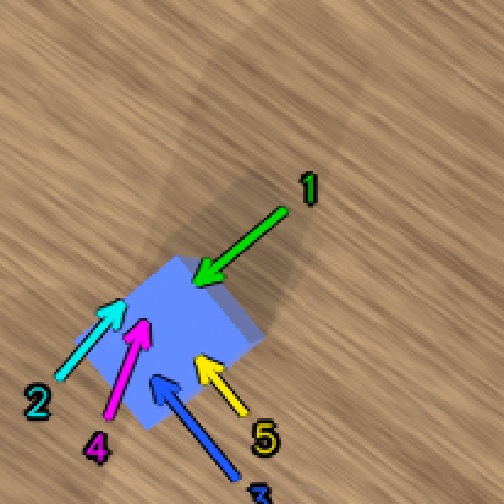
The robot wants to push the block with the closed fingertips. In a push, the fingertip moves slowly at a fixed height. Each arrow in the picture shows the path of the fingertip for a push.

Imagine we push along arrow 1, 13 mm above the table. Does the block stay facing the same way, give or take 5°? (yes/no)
no
